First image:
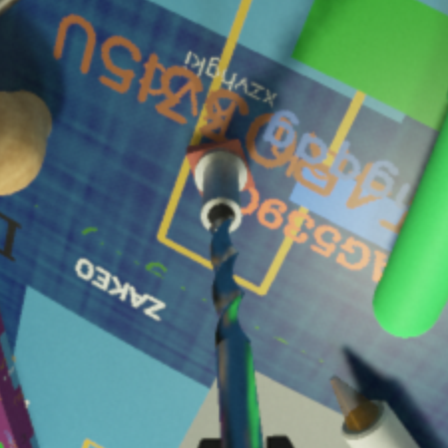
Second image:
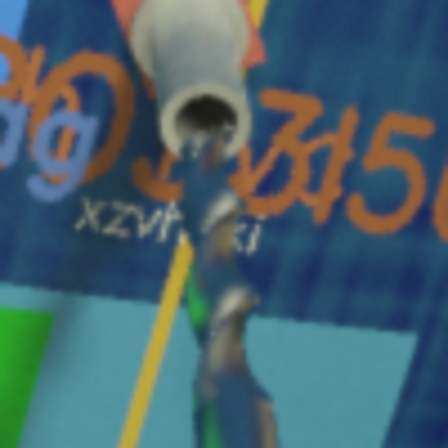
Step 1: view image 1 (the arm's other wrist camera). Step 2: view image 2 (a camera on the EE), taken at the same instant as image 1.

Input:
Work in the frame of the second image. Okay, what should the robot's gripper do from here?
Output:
Swing the gripped bit's back end 2.1° to the right, pivoting on its leading end. Then push it straight in.
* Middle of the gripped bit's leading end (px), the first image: [221, 223]
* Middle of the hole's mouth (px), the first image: [221, 216]
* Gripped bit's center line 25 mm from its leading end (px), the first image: [227, 284]
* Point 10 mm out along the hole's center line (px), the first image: [221, 237]
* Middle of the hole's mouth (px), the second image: [205, 124]
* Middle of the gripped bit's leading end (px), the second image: [208, 141]
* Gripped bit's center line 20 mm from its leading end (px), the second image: [217, 245]
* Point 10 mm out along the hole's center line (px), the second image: [214, 171]
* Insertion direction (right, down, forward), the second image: [-0.07, -0.35, 0.94]
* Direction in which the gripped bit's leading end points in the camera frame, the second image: [-0.03, -0.35, 0.94]
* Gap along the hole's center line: 3.7 mm
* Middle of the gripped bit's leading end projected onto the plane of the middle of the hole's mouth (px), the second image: [205, 124]
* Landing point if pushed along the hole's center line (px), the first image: [221, 215]
